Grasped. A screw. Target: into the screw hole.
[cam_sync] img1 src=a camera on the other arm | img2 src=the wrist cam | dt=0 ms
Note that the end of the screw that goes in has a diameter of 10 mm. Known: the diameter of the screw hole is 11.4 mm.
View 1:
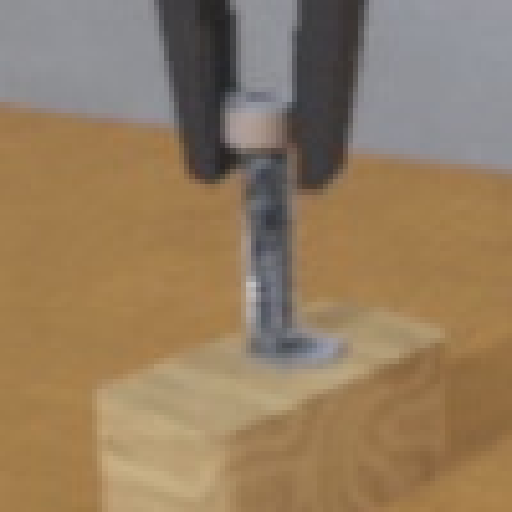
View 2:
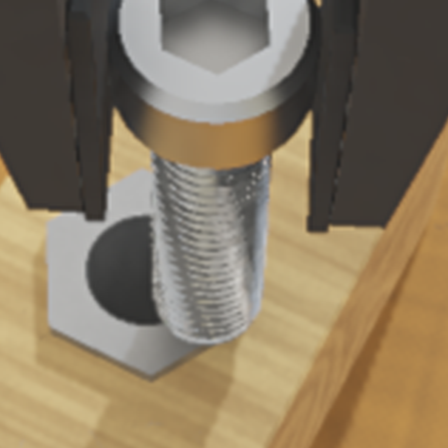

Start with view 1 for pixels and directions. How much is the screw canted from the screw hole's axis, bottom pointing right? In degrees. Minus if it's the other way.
0
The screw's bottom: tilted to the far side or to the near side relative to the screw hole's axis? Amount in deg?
1 deg to the far side
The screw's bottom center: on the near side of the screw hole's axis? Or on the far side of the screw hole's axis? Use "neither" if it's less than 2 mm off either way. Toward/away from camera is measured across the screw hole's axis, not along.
Far side
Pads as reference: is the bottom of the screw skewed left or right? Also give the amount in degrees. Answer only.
0 deg
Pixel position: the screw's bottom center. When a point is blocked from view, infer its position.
(270, 331)
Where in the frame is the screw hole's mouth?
(293, 345)
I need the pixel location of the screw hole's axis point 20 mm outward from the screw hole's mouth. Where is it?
(291, 247)
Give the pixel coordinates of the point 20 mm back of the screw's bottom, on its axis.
(267, 235)
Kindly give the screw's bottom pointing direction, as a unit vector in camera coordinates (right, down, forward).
[0.00, 0.89, 0.46]
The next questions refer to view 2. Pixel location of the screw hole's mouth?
(146, 269)
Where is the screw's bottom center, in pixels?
(208, 298)
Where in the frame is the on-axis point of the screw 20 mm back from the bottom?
(210, 196)
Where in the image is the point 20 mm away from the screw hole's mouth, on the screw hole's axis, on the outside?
(142, 170)
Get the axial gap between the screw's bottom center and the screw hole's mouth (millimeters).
1.2
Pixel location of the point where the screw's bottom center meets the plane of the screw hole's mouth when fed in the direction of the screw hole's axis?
(207, 303)
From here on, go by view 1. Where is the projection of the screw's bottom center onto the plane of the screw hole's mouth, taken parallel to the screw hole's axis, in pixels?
(270, 337)
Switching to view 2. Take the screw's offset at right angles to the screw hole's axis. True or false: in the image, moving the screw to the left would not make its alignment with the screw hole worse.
True
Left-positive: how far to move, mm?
5.7 mm
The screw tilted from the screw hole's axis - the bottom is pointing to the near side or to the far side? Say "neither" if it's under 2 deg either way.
neither
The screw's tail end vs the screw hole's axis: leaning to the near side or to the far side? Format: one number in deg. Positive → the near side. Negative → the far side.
-1
